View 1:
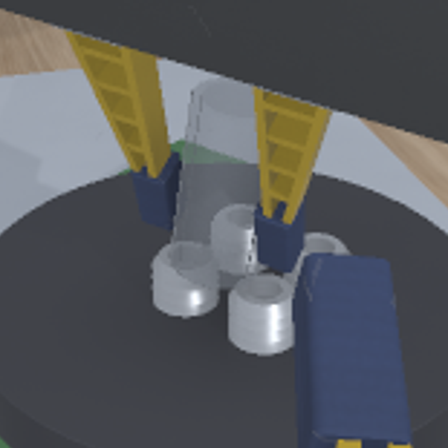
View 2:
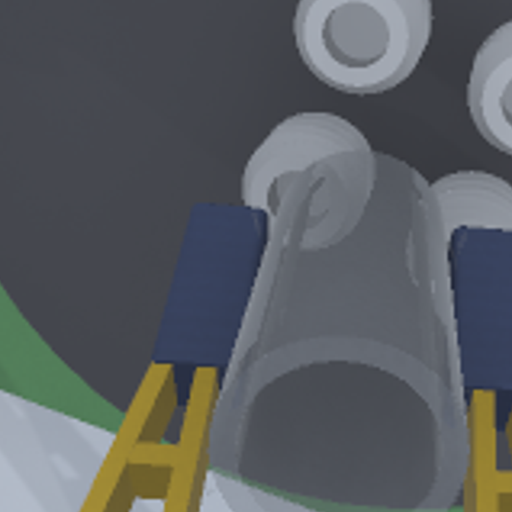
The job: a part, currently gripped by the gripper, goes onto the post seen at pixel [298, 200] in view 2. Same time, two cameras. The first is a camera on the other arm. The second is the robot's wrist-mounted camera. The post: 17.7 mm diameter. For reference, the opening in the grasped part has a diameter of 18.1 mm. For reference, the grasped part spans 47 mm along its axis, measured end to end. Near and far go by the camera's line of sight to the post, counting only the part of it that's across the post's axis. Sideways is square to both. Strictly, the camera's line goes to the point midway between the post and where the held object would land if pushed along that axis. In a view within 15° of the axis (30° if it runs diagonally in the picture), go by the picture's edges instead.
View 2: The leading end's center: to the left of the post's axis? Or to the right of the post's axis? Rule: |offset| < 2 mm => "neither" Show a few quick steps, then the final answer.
Leading end at (360, 228), post at (298, 200)
Gap along the axis ≈ 1.5 mm
Pushed straight on, it lands at (362, 224)
Its miss has a component of 67.5 px to the right
Scale that way ≈ 7.26 px/mm
Offset = 67.5 / 7.26 = 9.3 mm
Final answer: Right

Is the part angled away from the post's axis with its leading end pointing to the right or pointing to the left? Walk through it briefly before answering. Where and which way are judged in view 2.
Leading end at (360, 228)
30 mm back along its center line: (349, 346)
If it were straight, that would be at (313, 343)
The difference has a component of 32.7 px to the right
At about 9.5 px/mm, that's 32.7 / 9.5 = 3.4 mm
Its tail end leans asin(3.4 / 30) = 7° that way, so its leading end points to the left
Final answer: Left
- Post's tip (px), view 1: (185, 255)
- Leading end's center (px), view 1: (214, 262)
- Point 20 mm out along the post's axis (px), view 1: (185, 188)
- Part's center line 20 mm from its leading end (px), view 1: (224, 196)
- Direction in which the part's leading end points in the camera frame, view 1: [-0.11, 0.88, 0.45]
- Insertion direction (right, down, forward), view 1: [0.00, 0.91, 0.41]
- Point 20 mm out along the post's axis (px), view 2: (259, 264)
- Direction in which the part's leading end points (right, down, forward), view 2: [-0.01, -0.28, 0.96]
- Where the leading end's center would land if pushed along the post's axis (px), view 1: (214, 267)

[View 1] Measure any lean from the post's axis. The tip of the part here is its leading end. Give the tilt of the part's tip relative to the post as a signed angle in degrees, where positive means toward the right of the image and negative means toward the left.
-7°

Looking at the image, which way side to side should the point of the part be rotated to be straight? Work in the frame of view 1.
Right
